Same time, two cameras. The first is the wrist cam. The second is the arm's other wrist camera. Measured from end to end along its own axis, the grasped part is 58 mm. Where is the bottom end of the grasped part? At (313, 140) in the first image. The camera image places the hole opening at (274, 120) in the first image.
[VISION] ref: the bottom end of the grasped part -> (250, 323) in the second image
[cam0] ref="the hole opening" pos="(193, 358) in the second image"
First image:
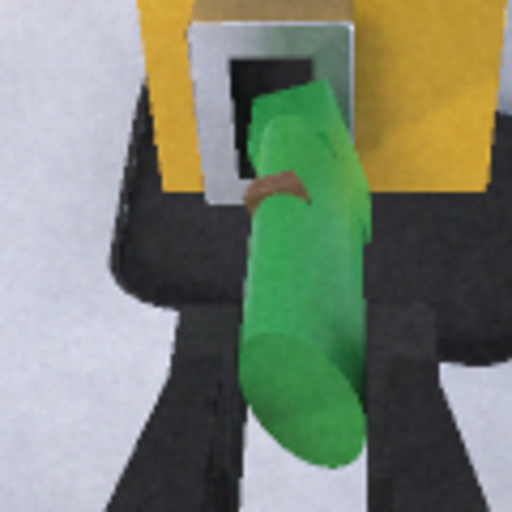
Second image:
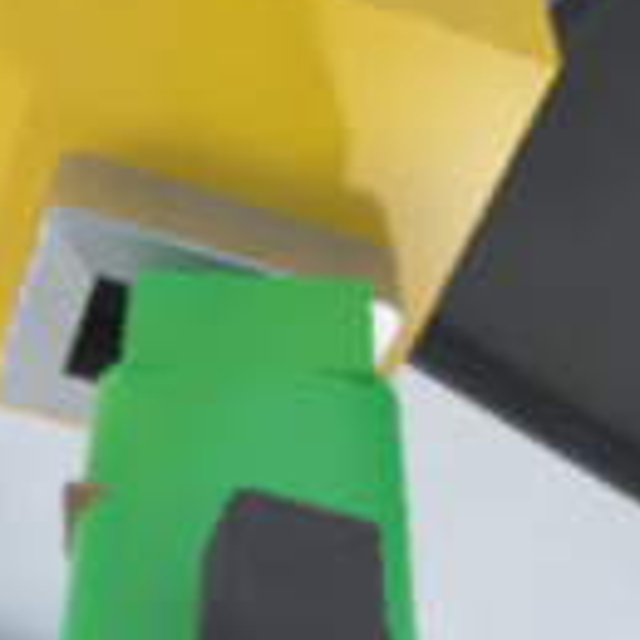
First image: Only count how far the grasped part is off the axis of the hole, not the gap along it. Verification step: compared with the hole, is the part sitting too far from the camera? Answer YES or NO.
YES
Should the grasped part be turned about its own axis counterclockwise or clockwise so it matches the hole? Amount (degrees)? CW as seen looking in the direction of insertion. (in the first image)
clockwise, 17°
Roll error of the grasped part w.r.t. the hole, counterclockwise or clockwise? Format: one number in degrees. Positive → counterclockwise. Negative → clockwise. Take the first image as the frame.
17
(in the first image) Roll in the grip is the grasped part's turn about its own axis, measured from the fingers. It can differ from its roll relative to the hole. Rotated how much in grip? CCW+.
+17°
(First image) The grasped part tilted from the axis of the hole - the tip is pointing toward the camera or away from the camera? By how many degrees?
0°
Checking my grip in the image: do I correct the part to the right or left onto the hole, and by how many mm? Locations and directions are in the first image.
Left, 7.1 mm
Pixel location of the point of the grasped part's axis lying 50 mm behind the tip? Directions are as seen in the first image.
(306, 361)
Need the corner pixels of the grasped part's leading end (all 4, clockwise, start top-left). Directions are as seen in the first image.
(257, 97), (326, 78), (366, 181), (302, 197)
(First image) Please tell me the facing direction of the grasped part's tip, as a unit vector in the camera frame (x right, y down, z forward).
[0.00, -0.66, 0.75]
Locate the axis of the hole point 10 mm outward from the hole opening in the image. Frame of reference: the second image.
(188, 418)
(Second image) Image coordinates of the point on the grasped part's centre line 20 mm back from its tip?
(246, 447)
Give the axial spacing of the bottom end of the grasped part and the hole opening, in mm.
0.1 mm
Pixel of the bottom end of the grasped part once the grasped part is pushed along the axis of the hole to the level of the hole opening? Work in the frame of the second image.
(250, 322)
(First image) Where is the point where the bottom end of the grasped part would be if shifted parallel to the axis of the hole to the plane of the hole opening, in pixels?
(313, 140)
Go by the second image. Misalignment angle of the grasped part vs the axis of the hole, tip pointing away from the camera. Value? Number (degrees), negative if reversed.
0
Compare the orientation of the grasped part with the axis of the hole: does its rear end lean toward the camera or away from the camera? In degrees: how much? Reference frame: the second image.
0°
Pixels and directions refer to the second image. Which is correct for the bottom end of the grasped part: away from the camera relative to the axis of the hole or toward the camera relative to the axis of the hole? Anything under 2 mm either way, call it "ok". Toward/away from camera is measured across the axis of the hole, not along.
toward
